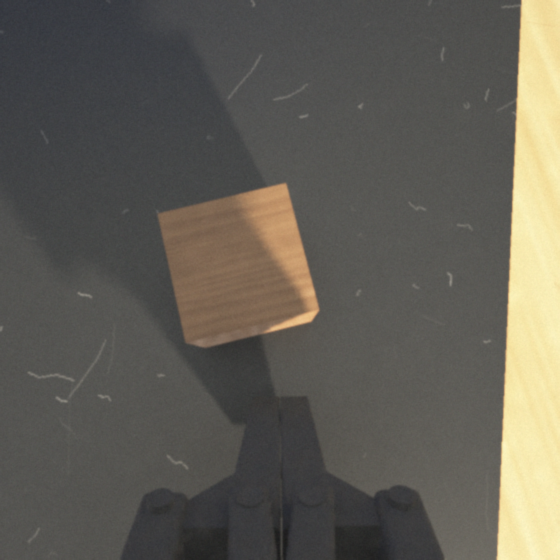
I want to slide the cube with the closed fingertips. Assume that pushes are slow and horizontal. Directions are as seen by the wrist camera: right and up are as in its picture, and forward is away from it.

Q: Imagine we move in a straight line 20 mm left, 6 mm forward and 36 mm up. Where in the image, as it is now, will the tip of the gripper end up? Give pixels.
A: [204, 290]

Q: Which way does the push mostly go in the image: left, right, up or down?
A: up

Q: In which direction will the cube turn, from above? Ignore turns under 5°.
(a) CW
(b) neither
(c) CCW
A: a

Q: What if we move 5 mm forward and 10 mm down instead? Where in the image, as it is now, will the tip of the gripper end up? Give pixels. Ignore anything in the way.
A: [280, 469]

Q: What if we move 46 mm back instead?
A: [280, 525]

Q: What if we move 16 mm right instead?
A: [345, 436]
